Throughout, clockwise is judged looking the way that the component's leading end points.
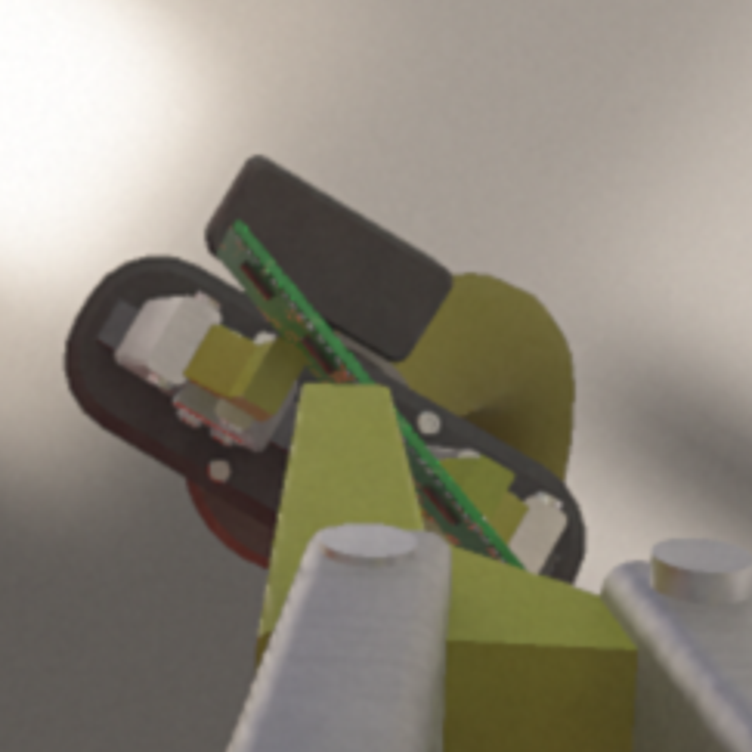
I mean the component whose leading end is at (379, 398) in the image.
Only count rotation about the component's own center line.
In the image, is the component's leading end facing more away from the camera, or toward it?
toward

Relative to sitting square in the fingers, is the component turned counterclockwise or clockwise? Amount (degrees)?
20° counterclockwise

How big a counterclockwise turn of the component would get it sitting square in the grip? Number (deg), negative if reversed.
-20
